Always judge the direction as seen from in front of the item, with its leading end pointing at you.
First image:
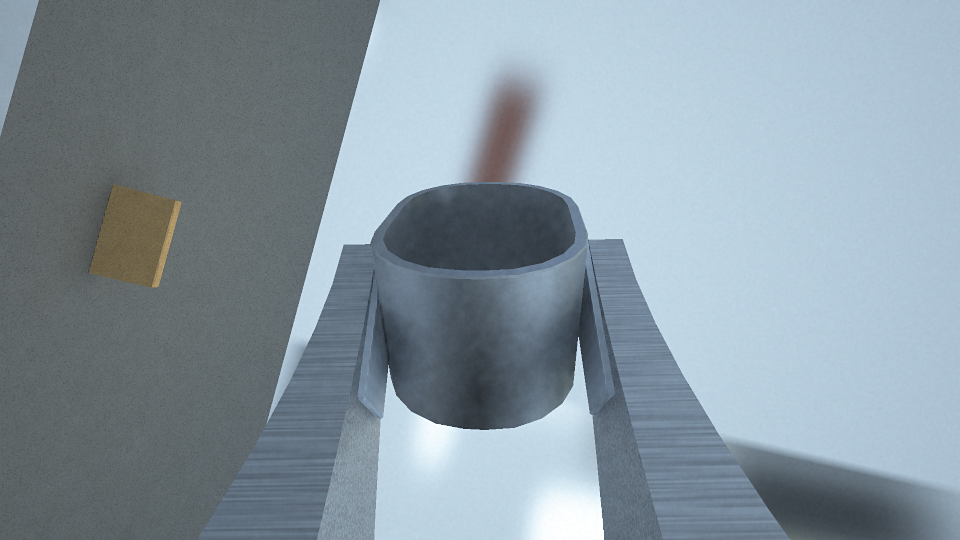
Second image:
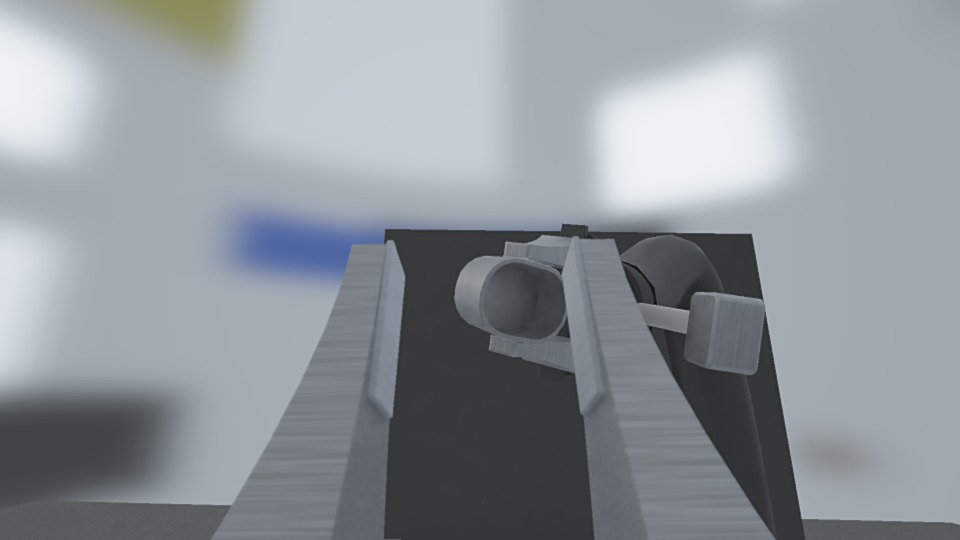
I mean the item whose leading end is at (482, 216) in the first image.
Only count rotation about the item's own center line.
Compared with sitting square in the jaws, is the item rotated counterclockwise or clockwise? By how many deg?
clockwise, 5°
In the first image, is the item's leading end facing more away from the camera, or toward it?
toward
